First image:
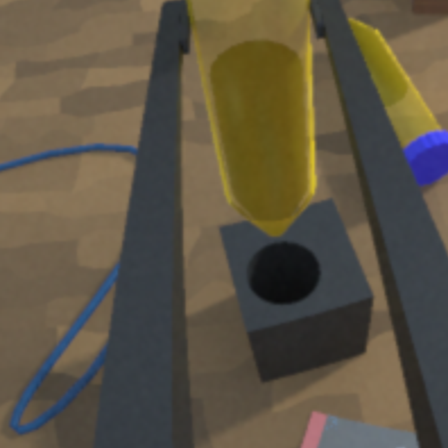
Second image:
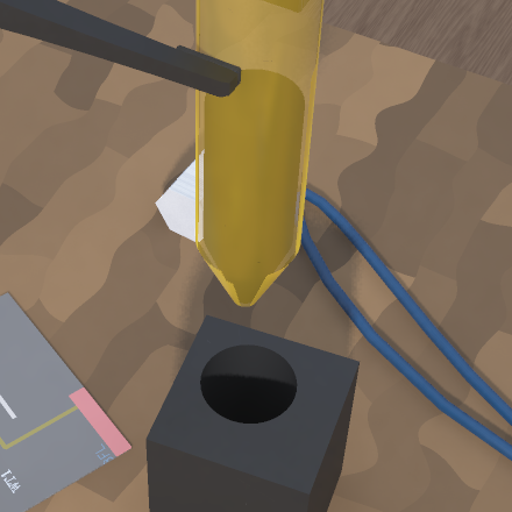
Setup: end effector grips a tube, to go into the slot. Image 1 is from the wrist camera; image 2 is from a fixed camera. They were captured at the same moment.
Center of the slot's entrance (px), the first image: [283, 272]
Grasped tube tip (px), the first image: [275, 228]
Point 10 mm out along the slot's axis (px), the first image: [281, 260]
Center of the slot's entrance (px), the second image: [248, 383]
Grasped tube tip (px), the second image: [245, 297]
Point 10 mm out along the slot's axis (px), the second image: [249, 363]
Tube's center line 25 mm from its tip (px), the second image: [247, 237]
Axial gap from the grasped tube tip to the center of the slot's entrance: 38 mm
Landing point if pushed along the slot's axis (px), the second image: [241, 376]
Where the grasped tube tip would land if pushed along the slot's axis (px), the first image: [282, 279]

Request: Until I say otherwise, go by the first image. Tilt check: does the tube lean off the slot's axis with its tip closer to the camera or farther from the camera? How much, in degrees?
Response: 0°

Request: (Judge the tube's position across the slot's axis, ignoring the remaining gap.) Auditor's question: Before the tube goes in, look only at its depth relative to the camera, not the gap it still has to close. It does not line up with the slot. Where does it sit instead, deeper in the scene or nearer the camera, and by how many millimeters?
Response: Nearer the camera, 3 mm

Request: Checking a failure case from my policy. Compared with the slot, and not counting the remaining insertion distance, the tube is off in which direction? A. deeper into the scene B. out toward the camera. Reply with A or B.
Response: B
